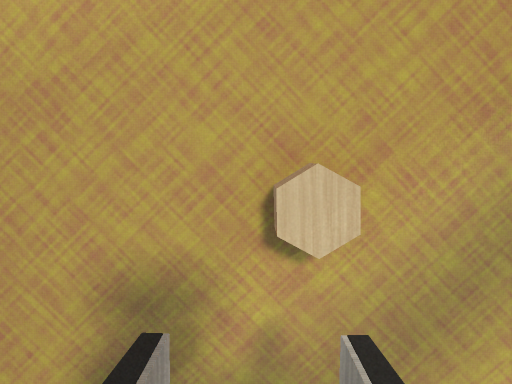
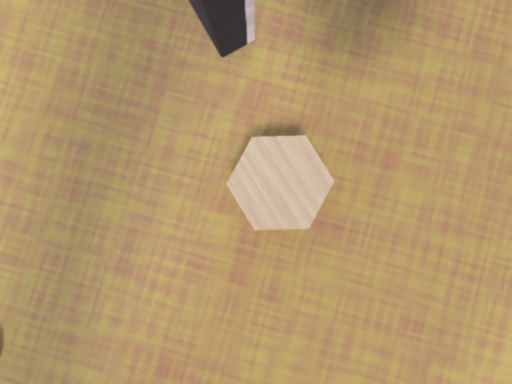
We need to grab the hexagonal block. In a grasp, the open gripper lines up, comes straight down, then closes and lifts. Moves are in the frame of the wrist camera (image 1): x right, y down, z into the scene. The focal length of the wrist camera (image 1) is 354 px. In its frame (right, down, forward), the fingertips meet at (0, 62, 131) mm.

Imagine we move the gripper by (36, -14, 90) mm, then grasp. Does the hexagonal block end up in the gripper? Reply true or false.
false

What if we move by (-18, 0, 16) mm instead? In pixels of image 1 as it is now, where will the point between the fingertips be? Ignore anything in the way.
(211, 341)

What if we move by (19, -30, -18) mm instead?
(313, 291)

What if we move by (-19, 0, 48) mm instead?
(218, 314)

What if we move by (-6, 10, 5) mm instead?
(239, 377)
